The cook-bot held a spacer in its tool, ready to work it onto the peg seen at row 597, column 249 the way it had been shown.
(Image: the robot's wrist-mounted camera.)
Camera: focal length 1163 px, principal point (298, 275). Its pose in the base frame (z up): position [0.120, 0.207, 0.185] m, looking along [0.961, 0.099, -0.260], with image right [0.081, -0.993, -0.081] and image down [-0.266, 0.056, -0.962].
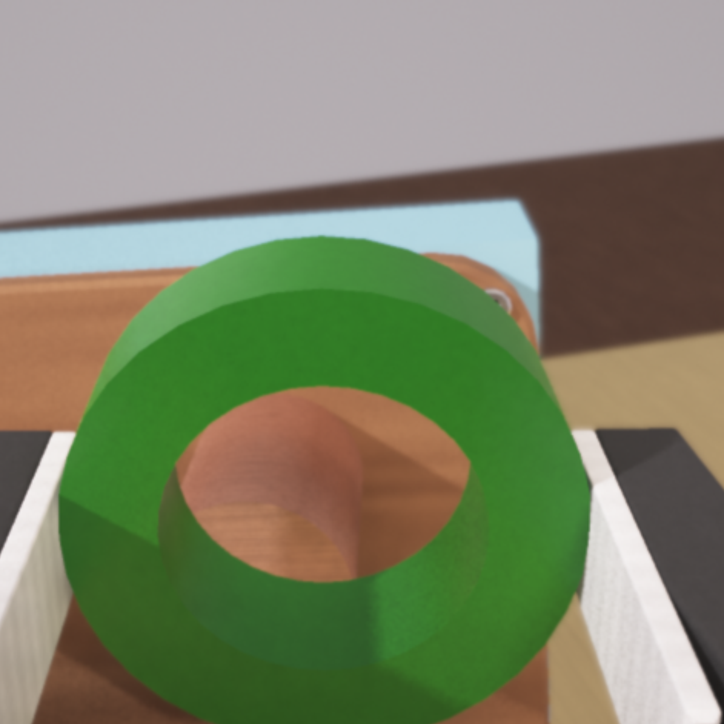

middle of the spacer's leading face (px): (322, 458)
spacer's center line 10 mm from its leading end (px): (323, 526)
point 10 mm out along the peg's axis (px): (236, 655)
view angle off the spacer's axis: 30.1 deg
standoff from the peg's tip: 14.5 mm
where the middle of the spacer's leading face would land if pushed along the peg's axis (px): (331, 393)
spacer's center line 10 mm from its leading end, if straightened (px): (314, 514)
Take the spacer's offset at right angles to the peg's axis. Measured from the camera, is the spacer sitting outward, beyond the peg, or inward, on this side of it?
Inward
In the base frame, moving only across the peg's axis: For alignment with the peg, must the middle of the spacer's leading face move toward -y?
no
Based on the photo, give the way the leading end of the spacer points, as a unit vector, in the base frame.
[0.99, 0.06, 0.10]
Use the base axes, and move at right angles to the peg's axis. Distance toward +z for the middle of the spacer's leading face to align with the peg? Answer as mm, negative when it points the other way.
-21.2
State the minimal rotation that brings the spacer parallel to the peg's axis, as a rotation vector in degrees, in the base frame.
[0, 6, -3]
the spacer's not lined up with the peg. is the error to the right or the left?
to the right
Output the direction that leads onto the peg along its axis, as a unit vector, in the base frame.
[1.00, 0.00, 0.00]
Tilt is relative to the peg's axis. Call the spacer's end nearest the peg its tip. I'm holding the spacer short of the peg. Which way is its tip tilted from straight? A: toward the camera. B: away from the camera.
A
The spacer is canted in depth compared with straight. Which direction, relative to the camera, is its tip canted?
Toward the camera
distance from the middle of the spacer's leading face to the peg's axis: 23.3 mm
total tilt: 6.7 deg
